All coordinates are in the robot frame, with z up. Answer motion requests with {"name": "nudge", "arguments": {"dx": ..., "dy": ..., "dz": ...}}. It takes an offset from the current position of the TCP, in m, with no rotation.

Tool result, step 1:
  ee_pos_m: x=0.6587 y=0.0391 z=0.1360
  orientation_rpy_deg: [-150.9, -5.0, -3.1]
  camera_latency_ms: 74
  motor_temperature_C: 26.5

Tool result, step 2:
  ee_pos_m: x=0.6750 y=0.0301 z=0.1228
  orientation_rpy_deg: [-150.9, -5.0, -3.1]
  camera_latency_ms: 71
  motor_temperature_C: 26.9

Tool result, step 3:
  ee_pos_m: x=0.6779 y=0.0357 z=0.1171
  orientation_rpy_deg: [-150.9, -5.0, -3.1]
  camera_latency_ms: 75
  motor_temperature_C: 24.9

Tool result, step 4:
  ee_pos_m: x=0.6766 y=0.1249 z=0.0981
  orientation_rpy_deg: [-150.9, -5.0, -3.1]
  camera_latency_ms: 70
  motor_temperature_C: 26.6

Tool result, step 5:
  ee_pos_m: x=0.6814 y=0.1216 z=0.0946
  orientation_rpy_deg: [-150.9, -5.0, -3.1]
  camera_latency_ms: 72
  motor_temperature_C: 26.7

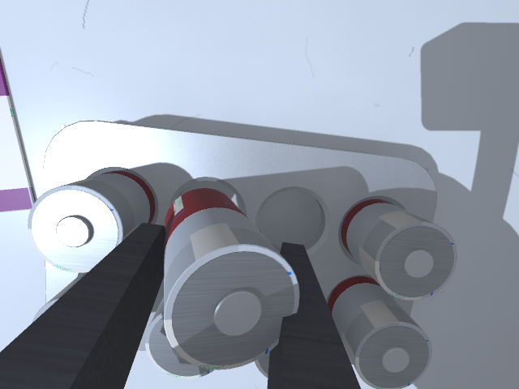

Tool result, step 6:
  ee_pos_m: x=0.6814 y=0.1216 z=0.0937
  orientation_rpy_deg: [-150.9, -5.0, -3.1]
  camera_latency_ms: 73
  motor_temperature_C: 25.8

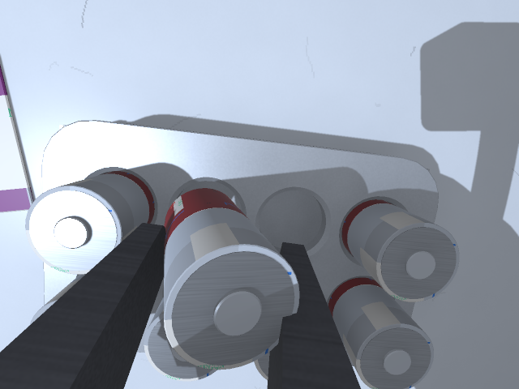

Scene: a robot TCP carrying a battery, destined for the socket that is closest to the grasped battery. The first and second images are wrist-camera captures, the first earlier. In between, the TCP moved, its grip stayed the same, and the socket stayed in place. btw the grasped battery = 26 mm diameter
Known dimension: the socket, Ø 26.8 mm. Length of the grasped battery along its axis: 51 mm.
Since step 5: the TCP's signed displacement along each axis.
x=0.0000 y=0.0000 z=-0.0009
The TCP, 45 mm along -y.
{"name": "nudge", "arguments": {"dx": 0.0000, "dy": -0.0450, "dz": 0.0000}}
